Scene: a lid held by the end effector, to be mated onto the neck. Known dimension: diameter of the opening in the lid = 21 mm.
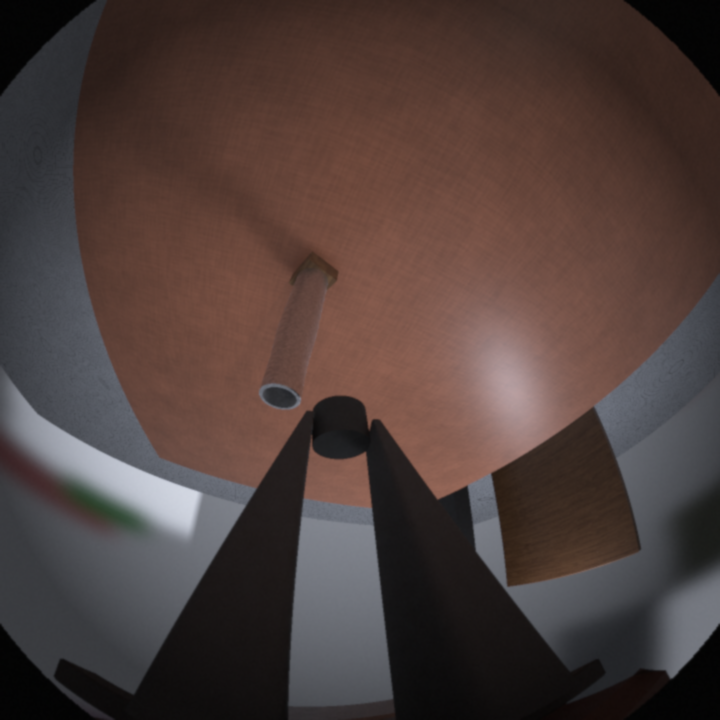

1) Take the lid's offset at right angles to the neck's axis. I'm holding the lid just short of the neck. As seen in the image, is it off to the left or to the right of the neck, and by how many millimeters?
To the right, 28.4 mm

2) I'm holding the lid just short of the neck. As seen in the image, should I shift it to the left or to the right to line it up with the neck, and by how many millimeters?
To the left, 28.4 mm

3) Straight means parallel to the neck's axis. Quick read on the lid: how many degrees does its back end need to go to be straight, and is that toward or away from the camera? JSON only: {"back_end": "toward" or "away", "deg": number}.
{"back_end": "away", "deg": 5.9}

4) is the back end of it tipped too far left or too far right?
right
